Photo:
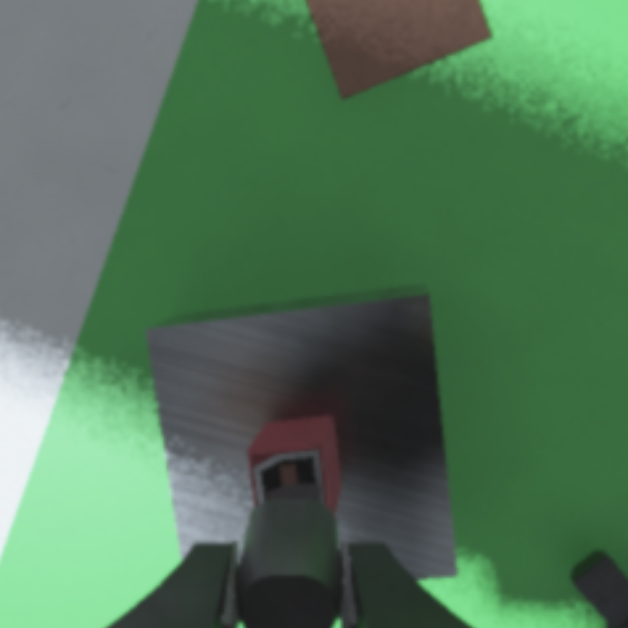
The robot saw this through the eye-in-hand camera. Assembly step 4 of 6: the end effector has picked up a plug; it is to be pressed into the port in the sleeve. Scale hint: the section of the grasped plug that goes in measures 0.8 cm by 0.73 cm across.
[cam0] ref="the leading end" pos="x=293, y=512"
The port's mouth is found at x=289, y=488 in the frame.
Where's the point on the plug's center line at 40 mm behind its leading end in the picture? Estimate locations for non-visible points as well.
x=288, y=611
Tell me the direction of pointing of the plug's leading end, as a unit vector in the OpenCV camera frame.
[0.02, -0.27, 0.96]
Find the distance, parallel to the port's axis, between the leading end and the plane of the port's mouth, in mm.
Can't tell exactly when looking along the axis: roughly 0 to 12 mm. A side view would settle it.
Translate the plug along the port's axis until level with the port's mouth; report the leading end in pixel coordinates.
x=297, y=500
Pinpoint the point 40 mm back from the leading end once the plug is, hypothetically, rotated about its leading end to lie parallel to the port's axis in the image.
x=261, y=600
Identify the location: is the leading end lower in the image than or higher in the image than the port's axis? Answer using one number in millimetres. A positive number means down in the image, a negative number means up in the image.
2
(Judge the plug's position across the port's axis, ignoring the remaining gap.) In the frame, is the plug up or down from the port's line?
It's down from the line in the frame.
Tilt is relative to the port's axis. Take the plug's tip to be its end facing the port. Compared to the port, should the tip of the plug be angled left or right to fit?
Right.
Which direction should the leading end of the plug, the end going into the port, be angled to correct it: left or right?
right
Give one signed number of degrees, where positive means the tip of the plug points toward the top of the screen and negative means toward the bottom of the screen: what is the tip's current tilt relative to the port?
2
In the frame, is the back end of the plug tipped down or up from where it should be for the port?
down
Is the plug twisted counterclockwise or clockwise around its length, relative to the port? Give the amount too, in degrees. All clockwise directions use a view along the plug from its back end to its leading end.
Clockwise, 7°
